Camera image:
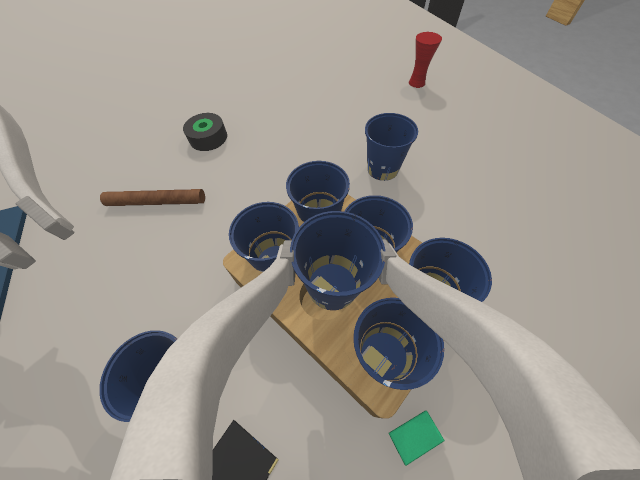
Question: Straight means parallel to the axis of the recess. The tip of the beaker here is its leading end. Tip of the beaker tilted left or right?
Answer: Left
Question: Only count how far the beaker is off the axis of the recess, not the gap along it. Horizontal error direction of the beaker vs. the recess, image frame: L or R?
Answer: R
